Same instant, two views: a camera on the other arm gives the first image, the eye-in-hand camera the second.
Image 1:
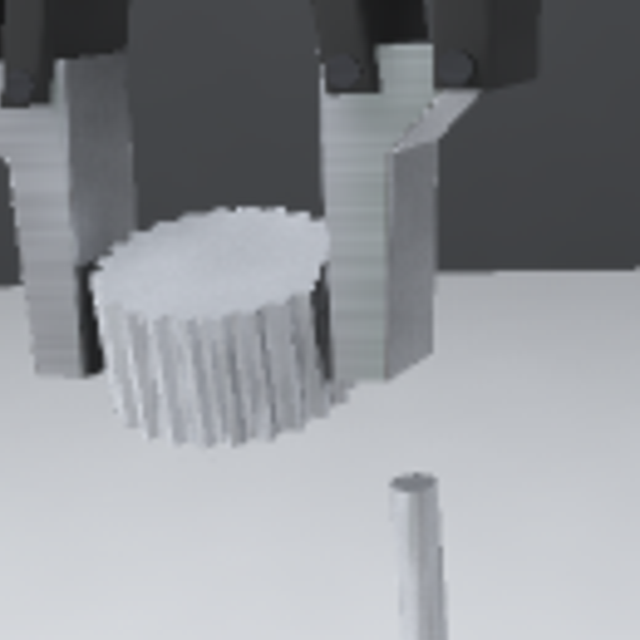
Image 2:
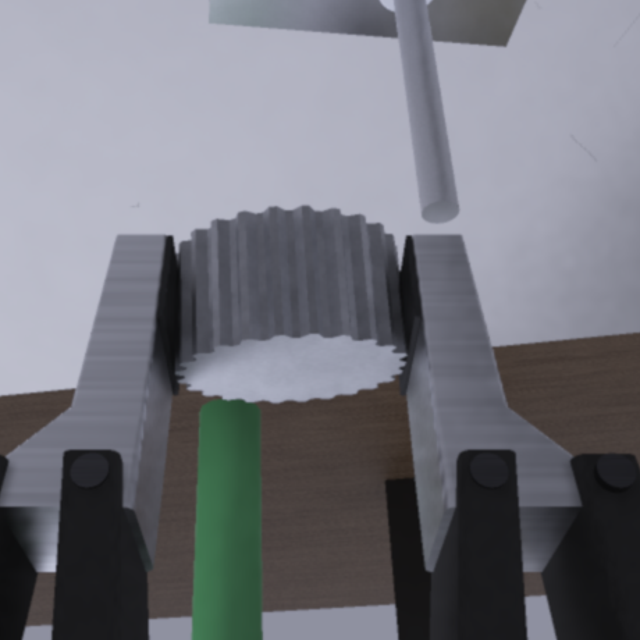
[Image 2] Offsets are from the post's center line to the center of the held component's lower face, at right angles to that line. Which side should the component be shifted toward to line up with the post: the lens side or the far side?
the far side
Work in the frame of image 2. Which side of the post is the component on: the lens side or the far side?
the lens side
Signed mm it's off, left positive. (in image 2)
26.4 mm
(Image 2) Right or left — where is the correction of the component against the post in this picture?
Right
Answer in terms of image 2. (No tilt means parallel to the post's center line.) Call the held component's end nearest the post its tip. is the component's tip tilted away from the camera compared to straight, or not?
no
